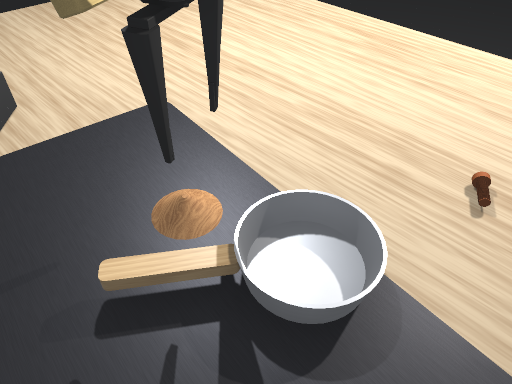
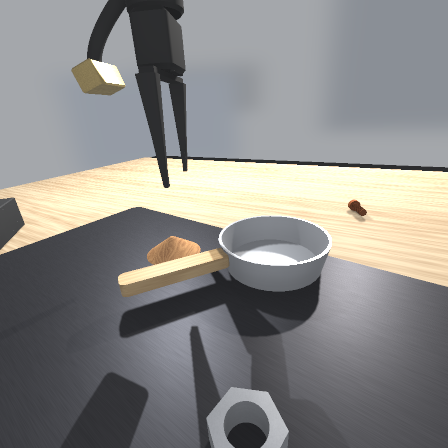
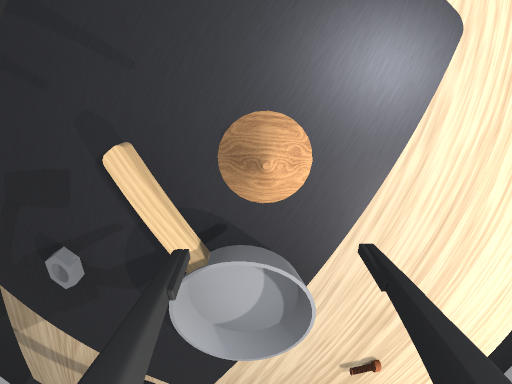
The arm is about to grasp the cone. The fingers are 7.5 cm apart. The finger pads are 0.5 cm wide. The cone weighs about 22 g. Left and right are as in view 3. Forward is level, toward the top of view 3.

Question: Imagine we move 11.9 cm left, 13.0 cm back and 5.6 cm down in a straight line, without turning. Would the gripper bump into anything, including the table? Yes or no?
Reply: No
